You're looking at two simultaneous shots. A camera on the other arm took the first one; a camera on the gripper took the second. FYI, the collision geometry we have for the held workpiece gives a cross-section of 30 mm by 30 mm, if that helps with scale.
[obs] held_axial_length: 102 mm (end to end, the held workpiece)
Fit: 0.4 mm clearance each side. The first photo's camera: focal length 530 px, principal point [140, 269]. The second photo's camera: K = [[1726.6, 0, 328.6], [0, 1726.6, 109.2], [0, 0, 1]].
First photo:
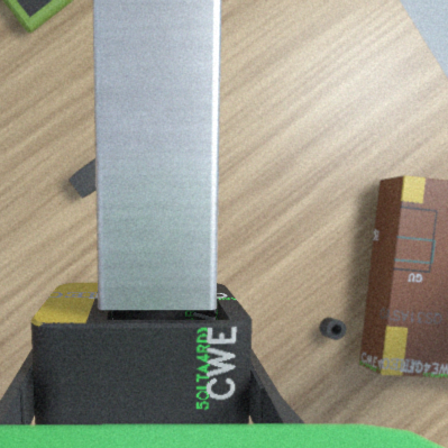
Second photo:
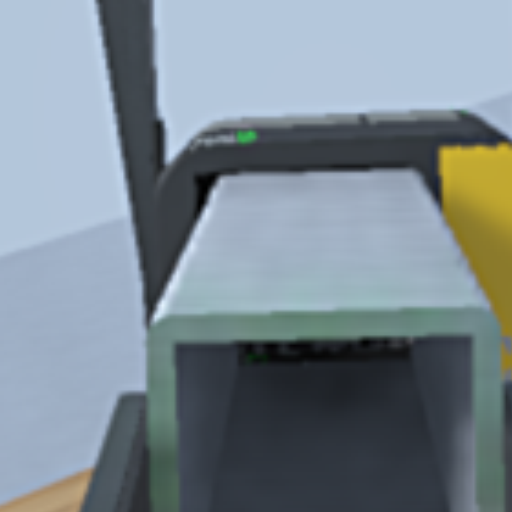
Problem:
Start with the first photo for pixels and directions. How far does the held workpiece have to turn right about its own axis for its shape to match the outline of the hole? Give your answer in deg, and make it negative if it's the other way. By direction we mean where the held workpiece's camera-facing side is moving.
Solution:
1

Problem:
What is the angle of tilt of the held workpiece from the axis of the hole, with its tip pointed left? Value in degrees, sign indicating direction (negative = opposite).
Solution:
0
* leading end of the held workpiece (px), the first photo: [156, 297]
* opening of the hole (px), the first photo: [165, 305]
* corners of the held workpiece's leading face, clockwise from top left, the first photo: [106, 287], [205, 287], [217, 309], [96, 310]
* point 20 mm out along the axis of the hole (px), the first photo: [165, 233]
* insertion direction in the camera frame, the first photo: [0.00, 0.99, 0.17]
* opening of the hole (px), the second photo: [305, 274]
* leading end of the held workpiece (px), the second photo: [322, 276]
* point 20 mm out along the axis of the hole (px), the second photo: [304, 297]
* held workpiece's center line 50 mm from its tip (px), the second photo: [324, 351]
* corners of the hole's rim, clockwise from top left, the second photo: [194, 173], [406, 163], [415, 374], [204, 383]
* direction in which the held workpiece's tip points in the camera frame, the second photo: [-0.01, -0.08, 1.00]
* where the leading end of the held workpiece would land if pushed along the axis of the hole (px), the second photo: [322, 273]
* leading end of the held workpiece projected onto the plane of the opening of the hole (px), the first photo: [156, 305]
